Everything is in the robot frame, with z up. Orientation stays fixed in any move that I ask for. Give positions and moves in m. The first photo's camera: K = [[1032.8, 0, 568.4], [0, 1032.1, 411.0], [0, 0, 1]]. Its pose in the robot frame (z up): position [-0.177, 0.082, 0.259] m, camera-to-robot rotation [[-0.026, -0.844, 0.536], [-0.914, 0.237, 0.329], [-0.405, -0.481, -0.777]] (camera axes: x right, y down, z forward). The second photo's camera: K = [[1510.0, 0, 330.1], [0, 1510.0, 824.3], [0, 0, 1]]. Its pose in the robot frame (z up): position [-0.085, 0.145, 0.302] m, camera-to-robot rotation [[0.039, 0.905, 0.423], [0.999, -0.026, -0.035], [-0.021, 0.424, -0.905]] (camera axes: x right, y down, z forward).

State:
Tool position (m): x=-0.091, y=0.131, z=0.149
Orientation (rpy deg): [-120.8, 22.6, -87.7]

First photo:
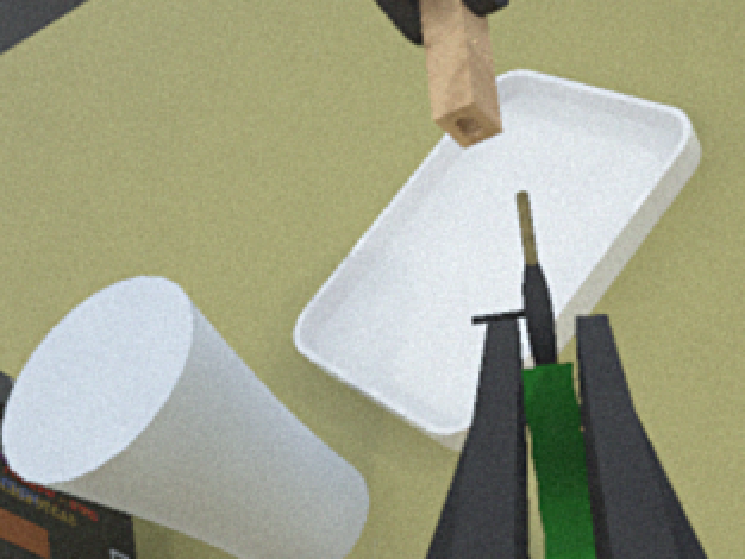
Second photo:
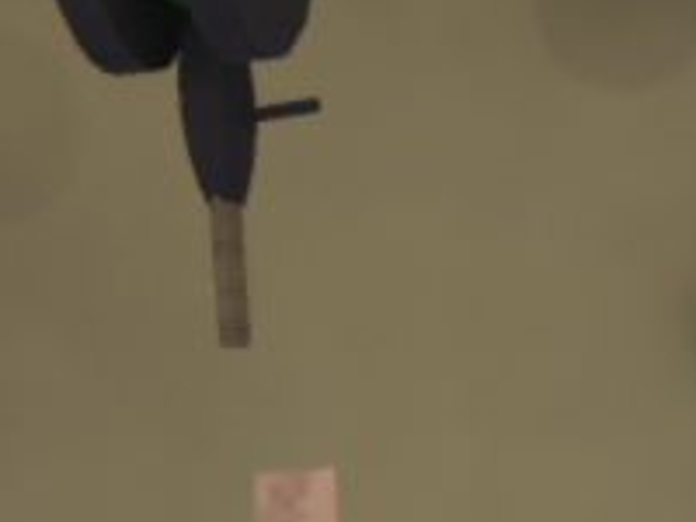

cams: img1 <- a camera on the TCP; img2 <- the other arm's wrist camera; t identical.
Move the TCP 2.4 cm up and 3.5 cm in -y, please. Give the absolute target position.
x=-0.091, y=0.096, z=0.173
